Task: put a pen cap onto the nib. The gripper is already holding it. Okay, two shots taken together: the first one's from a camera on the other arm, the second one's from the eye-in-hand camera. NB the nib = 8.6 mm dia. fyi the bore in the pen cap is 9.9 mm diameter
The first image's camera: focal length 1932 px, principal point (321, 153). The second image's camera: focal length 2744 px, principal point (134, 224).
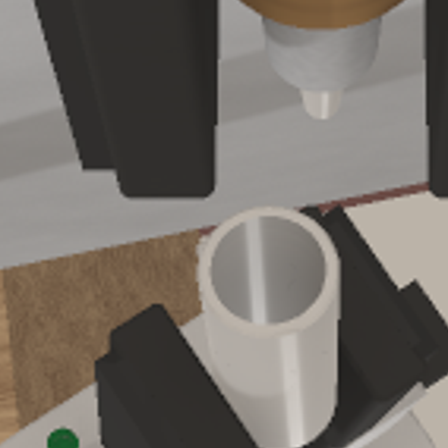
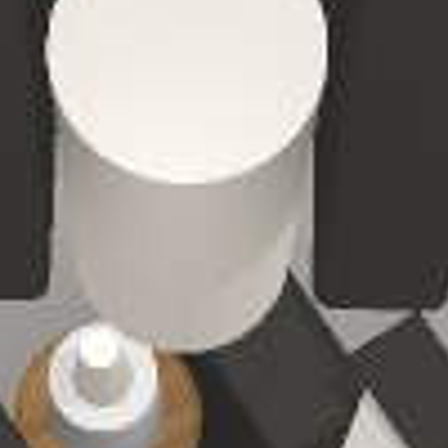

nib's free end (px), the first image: (321, 102)
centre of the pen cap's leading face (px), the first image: (268, 269)
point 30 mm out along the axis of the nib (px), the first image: (321, 248)
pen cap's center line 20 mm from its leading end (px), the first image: (273, 341)
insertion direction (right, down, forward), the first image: [0.00, -0.40, -0.92]
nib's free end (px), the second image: (99, 349)
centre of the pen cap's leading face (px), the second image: (182, 248)
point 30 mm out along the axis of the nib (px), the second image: (87, 244)
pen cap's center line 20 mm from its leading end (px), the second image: (184, 154)
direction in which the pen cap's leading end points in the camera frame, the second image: [0.01, 0.24, 0.97]
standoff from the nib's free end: 28 mm
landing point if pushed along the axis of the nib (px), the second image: (179, 345)
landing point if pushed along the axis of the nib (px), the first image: (258, 136)
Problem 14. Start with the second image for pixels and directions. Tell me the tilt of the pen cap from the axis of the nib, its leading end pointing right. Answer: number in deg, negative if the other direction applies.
0.0
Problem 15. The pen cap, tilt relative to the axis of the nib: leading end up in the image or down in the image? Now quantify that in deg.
0.0 degrees
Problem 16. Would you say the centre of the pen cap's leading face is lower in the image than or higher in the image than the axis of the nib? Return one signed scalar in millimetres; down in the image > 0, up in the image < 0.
0
